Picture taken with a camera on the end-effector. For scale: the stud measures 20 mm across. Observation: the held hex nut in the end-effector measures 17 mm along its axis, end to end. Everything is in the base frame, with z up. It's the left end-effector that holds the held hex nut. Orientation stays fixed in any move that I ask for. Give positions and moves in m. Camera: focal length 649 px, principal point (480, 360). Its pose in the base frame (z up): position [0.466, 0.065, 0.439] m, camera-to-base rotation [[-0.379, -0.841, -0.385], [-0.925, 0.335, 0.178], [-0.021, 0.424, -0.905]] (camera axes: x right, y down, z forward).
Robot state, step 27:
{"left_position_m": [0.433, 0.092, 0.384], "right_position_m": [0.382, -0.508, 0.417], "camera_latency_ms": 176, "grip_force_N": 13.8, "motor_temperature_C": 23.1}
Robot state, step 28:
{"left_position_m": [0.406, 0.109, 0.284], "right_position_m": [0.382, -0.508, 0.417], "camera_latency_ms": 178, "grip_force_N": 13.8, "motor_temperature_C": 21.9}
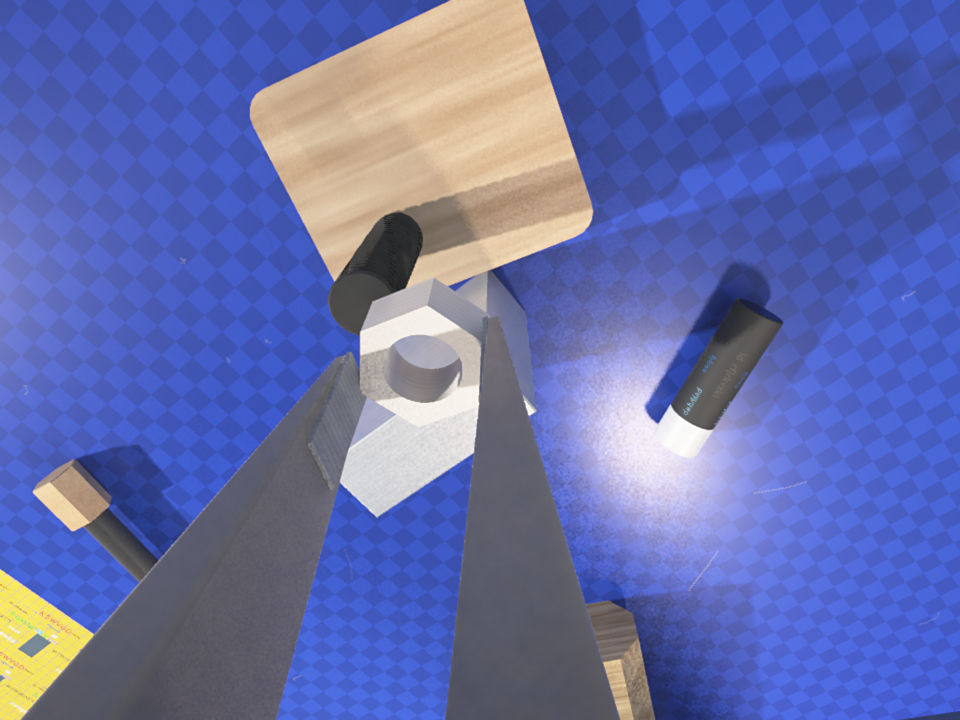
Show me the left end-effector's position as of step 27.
[0.433, 0.092, 0.384]
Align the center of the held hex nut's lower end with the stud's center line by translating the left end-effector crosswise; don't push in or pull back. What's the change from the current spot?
[0.015, 0.014, 0.000]
